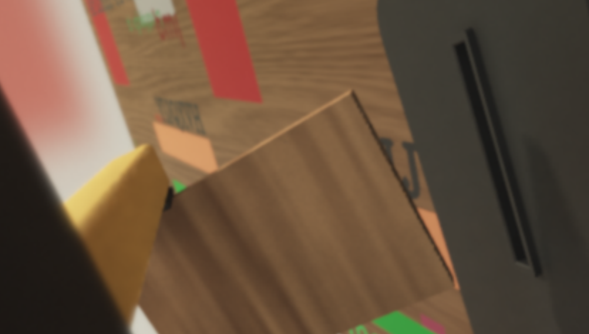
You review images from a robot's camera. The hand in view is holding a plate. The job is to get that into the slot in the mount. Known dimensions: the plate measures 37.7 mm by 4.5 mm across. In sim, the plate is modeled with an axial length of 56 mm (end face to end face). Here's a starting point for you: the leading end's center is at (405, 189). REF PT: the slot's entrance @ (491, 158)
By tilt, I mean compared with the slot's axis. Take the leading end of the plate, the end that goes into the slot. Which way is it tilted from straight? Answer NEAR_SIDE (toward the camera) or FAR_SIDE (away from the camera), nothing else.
NEAR_SIDE
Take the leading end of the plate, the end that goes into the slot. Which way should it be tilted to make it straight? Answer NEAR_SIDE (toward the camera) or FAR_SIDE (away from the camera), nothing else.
FAR_SIDE
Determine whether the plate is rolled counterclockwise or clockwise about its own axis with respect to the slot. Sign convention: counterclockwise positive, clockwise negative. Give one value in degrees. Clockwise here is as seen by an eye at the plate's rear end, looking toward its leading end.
-5.5
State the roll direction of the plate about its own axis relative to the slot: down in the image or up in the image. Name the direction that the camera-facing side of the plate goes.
Down
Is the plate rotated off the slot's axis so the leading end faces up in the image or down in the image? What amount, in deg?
Up, 5.9°
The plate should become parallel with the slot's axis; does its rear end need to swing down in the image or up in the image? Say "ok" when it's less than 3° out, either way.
Up
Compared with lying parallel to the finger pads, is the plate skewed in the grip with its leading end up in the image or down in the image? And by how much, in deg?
Up, 7.4°
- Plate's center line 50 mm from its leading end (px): (172, 304)
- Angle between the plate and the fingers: 108.1°
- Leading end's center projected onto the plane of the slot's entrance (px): (490, 157)
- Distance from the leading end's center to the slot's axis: 0.1 mm
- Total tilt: 21.0°
